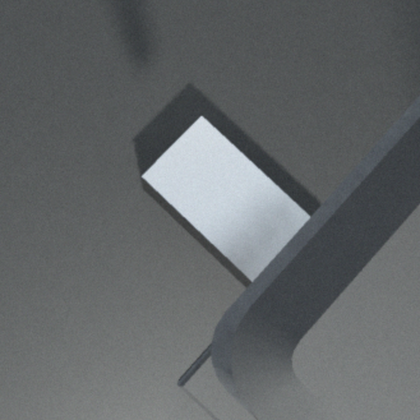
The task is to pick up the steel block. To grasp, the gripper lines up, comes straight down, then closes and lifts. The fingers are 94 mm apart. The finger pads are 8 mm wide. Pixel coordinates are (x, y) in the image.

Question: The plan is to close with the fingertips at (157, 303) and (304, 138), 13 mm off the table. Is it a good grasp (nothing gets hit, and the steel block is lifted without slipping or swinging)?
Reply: Yes.
